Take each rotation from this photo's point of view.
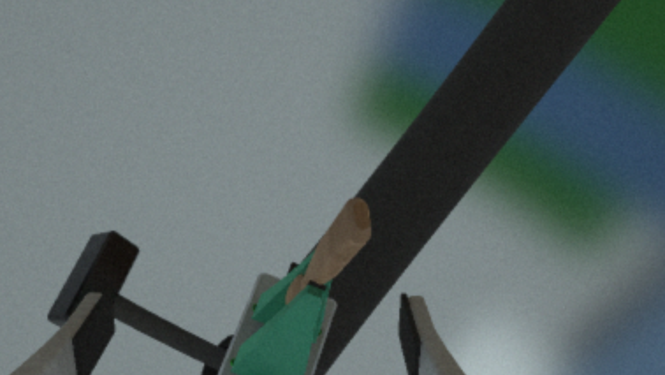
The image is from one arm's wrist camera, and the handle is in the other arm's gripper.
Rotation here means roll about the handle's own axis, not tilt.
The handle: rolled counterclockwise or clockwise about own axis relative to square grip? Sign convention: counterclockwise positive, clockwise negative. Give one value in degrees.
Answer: 24
